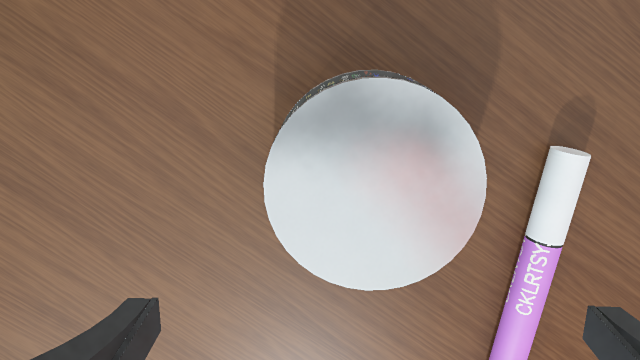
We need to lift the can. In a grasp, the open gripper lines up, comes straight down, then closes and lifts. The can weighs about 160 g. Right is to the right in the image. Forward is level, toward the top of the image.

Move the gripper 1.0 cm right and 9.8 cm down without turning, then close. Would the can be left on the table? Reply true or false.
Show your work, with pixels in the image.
Open fingertips: [258, 189] and [502, 192]
Their height above the table: 2.2 cm
Way in: clear.
The fingers overlap it by 1.3 cm from their tips.
Width at the pads: 8.4 cm
Once gripped, the pads press on it head-on.
Weight: about 160 g
Center of mass: [371, 177], 0.4 cm horizontally from the middle of where it's gripped
The pads can hold that.
Answer: false

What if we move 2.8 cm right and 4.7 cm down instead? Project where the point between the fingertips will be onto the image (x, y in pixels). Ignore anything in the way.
[448, 240]

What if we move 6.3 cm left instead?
[103, 314]

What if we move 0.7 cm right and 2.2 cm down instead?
[389, 275]

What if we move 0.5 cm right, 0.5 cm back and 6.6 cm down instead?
[372, 230]
